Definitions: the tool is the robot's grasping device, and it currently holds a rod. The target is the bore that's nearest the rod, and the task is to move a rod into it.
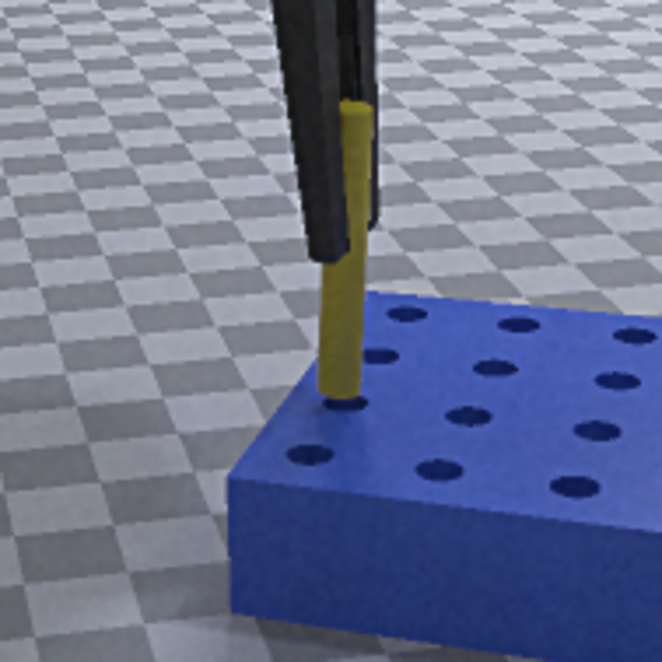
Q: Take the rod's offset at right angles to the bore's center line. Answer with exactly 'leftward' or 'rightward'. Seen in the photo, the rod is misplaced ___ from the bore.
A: leftward
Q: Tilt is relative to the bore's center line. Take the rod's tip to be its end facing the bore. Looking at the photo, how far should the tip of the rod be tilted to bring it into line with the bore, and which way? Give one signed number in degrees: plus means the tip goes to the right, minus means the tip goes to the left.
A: 3°
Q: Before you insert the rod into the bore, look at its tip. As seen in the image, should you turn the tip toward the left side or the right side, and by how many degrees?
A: The right side, 3 degrees
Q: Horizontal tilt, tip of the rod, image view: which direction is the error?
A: Left
